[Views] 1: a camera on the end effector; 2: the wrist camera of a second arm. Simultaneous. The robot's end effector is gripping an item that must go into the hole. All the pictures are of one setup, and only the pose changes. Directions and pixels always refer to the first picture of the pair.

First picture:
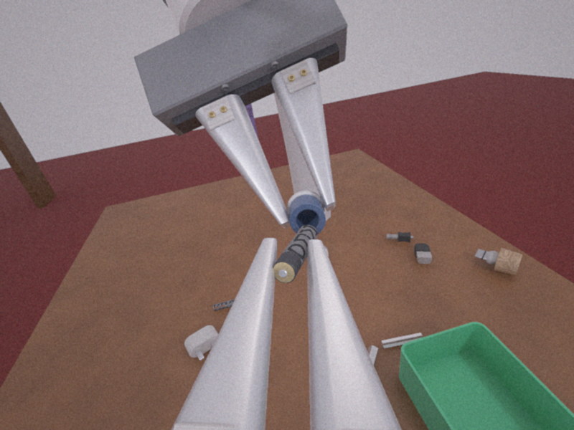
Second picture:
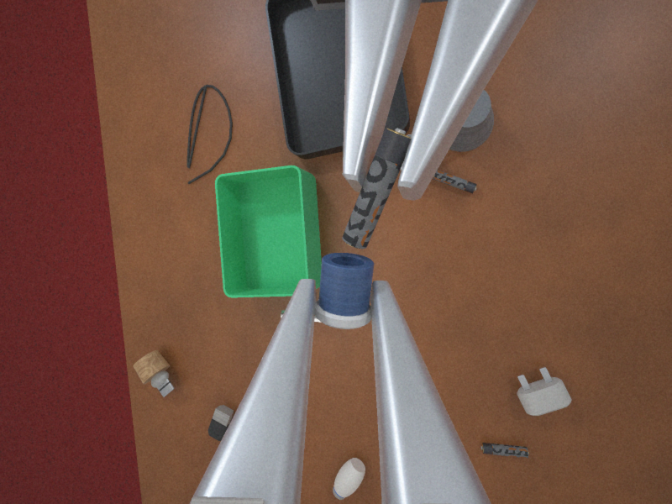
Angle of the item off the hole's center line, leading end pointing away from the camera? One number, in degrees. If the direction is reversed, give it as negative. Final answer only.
+3

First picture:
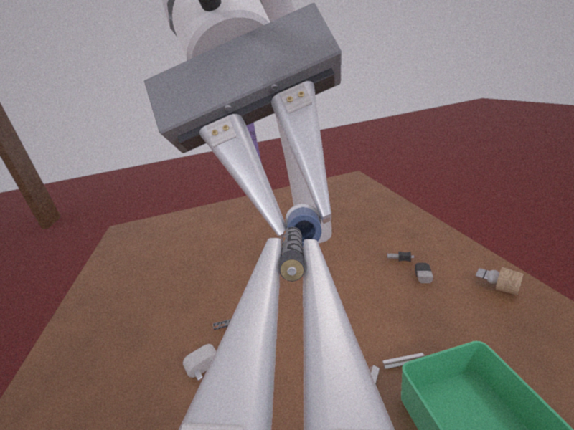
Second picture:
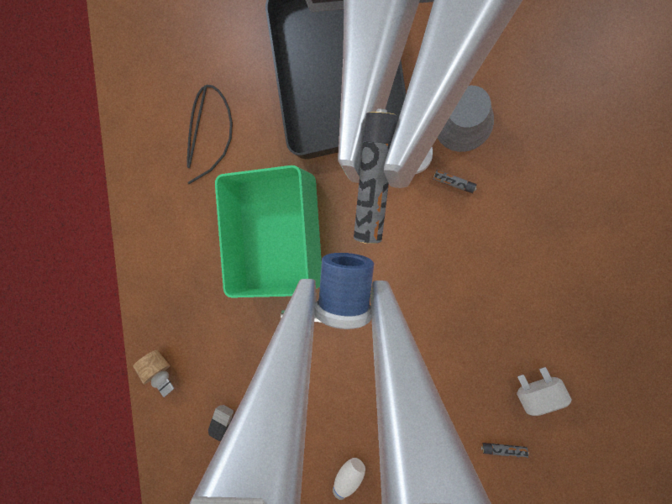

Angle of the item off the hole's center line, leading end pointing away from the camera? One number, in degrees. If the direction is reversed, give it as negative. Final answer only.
0
